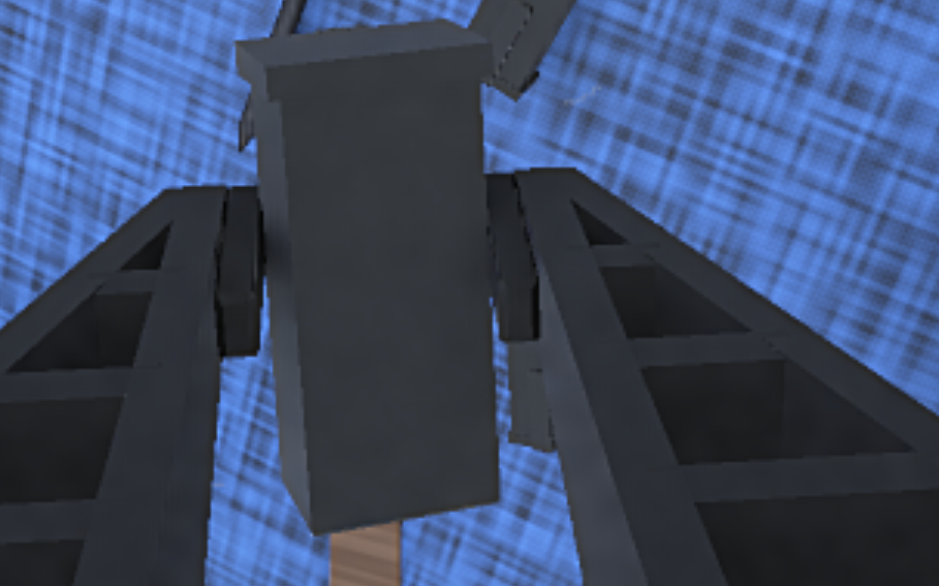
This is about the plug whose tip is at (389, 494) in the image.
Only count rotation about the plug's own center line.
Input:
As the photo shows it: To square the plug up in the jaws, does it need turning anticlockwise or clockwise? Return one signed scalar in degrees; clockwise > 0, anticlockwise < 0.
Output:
14
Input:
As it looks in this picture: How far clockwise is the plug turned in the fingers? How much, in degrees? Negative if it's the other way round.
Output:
-14
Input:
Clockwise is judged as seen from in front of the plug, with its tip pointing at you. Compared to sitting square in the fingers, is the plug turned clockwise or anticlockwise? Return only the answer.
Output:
Clockwise
